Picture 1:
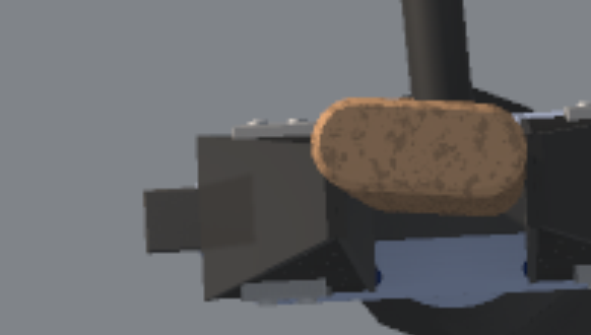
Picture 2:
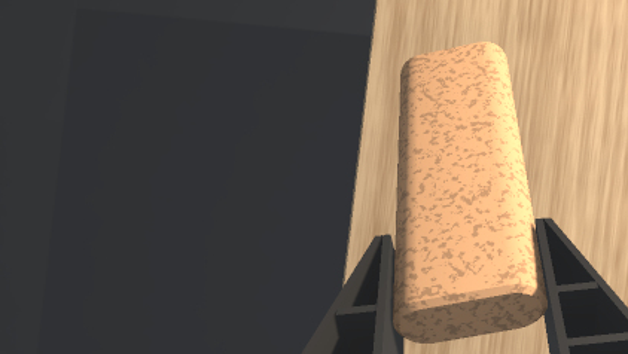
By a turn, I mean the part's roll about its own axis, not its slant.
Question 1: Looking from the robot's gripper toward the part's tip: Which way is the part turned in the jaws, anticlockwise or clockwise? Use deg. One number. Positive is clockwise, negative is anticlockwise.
-6

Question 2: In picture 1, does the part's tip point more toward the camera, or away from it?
toward

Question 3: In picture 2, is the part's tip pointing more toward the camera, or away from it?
away
